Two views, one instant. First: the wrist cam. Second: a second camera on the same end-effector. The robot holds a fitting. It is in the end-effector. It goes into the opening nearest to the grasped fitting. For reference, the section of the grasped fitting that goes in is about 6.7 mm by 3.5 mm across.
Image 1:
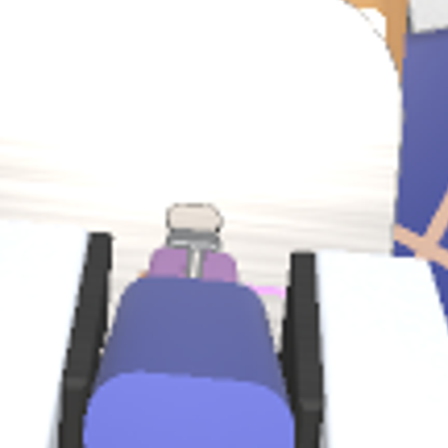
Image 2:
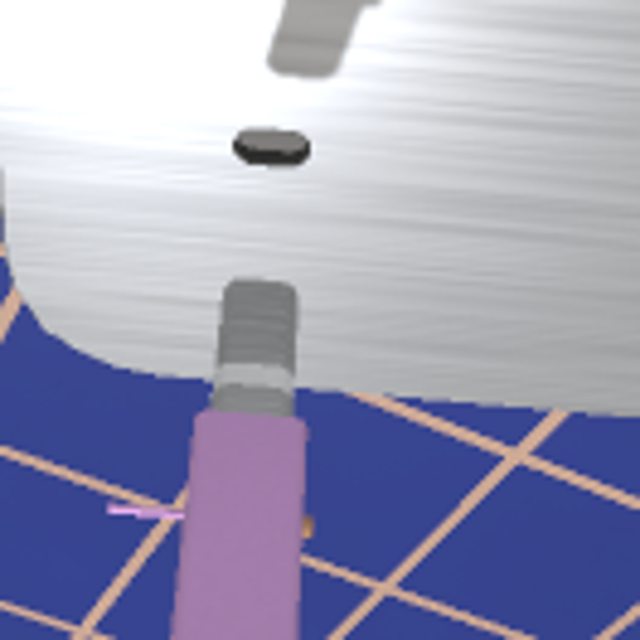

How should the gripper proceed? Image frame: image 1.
It's lined up and straight, so push it straight in.
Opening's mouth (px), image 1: [193, 220]
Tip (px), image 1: [193, 244]
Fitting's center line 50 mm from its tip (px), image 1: [191, 339]
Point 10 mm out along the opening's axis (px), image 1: [193, 230]
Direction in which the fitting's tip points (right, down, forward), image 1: [0.00, 0.07, 1.00]
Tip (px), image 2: [260, 294]
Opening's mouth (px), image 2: [272, 148]
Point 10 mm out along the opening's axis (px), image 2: [266, 215]
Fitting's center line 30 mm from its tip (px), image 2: [239, 565]
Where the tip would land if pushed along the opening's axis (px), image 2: [272, 148]
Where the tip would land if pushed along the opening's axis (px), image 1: [193, 220]

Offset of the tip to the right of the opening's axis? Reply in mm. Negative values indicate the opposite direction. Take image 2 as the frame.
0

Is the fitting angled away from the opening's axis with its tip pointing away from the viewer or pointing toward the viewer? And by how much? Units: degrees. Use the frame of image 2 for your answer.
0°
